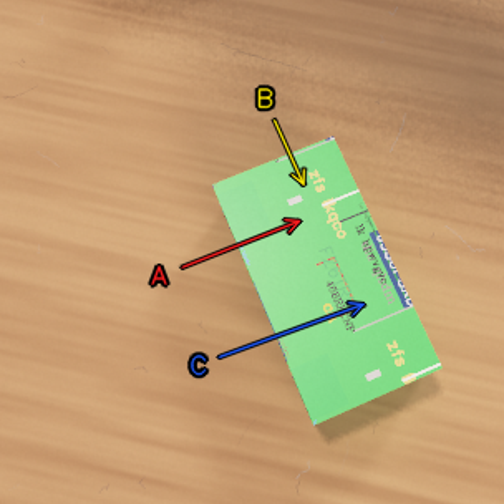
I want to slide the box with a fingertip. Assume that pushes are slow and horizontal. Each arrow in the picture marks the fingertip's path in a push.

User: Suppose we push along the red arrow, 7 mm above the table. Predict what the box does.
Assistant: It slides, and turns clockwise by about 35° (seen from above).
